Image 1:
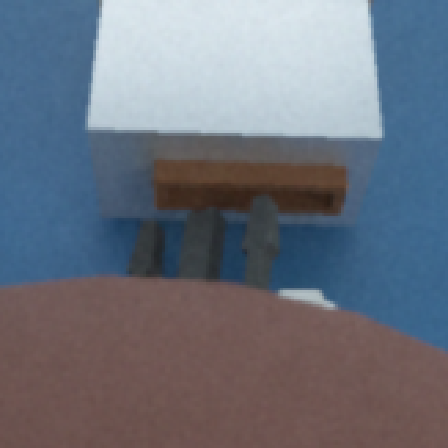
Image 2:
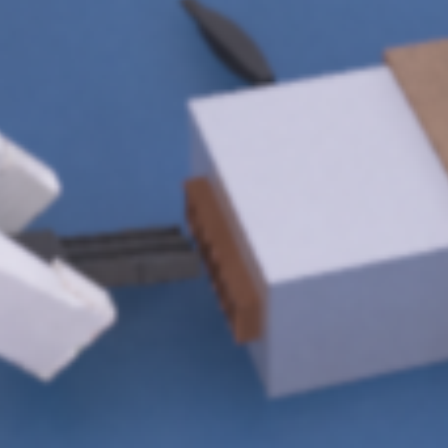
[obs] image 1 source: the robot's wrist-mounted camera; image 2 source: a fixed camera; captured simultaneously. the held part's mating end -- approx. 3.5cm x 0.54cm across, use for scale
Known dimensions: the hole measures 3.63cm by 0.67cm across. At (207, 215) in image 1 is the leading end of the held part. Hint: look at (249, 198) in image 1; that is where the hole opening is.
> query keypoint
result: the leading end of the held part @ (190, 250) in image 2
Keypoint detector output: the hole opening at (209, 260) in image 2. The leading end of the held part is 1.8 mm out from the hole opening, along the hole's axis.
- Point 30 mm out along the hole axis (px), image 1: (249, 325)
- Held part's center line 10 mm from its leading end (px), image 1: (201, 254)
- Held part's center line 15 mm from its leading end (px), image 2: (119, 257)
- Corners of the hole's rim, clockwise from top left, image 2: (186, 194), (233, 306), (233, 329), (187, 217)
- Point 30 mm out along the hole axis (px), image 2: (67, 288)
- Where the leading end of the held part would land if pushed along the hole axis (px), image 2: (198, 248)
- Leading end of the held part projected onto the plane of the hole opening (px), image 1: (208, 208)
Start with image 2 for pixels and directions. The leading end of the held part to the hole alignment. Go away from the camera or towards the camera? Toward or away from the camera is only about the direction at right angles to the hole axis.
Towards
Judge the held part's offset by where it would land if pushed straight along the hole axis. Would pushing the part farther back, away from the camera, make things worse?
Yes
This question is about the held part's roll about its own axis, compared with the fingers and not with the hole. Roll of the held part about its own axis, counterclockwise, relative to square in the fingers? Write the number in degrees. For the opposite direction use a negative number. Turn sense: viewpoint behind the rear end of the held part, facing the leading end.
27.2
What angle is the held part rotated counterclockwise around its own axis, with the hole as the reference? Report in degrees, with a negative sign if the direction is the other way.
30.0
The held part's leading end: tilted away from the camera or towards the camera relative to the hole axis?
Towards
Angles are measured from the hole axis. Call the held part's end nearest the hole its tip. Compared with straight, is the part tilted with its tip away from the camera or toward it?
It's tilted with its tip toward the camera.
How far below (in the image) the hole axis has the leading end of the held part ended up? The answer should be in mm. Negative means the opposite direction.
-3
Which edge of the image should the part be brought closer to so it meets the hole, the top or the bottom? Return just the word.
bottom
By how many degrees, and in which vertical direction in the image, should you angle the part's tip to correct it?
5.4° up
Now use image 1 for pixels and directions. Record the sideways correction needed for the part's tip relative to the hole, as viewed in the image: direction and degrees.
Left, 6.0°
